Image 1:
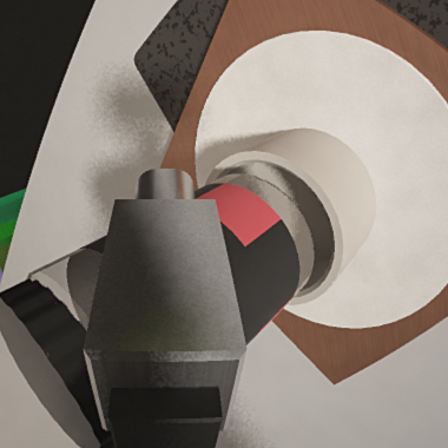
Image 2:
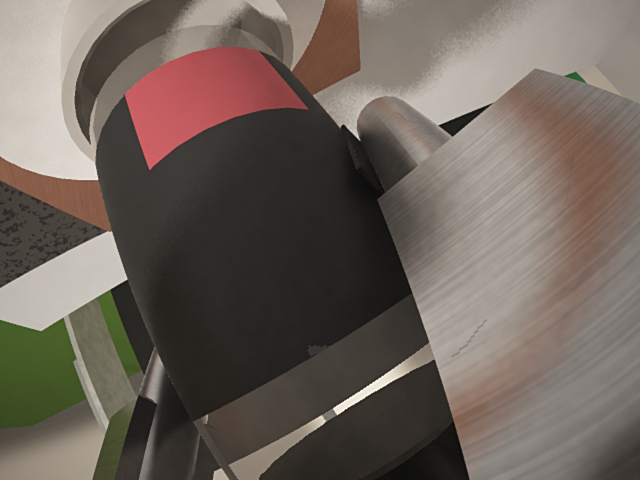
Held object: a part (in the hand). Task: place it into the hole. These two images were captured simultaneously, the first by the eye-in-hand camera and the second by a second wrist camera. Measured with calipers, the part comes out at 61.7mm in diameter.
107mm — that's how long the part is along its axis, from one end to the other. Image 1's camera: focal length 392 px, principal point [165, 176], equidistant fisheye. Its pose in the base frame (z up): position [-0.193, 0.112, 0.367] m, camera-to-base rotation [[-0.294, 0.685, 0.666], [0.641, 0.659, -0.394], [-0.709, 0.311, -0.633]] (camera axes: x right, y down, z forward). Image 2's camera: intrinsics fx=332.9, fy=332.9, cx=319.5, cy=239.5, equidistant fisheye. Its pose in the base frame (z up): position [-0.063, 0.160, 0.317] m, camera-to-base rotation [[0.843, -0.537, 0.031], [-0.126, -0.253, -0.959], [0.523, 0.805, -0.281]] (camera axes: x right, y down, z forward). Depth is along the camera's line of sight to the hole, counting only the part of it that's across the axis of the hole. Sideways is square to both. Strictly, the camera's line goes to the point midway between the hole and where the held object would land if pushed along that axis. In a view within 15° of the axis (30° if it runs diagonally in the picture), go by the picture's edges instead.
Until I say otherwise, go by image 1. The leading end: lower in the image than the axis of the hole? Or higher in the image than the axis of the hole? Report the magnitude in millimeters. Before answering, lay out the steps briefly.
Leading end at [254, 238], hole at [265, 233]
Gap along the axis ≈ 10.4 mm
Pushed straight in, it lands at [266, 229]
Its miss has a component of 2.6 px toward the top of the picture
Scale that way ≈ 2.14 px/mm
Offset = 2.6 / 2.14 = 1.2 mm
Answer: 1.2 mm higher
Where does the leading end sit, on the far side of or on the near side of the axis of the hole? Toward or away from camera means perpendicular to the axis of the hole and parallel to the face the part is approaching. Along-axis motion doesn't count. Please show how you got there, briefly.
Image 1: leading end at [254, 238], hole at [265, 233]
Image 2: leading end at [189, 114], hole at [185, 89]
Let g be the gap along the axis, d the offset away from image 1's camera, and s the offset downward in image 1
s ≈ -1.2 mm
In image 1 it looks 5.3 mm out along the axis: 0.67 g + 0.74 d = 5.3
In image 2 it looks -2.4 mm across the axis (right is positive): 1.0 d + 0.08 s = -2.4
Solving: g = 10.5 mm, d = -2.3 mm
Answer: Near side
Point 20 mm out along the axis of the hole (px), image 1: [240, 252]
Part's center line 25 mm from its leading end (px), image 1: [219, 264]
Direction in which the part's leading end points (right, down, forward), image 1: [0.71, -0.31, 0.63]
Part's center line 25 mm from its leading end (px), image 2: [219, 172]
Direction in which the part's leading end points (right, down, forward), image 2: [-0.52, -0.80, 0.28]
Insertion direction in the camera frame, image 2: [-0.52, -0.80, 0.28]
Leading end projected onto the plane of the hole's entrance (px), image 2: [179, 95]
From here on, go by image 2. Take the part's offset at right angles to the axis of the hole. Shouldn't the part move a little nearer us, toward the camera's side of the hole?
Yes
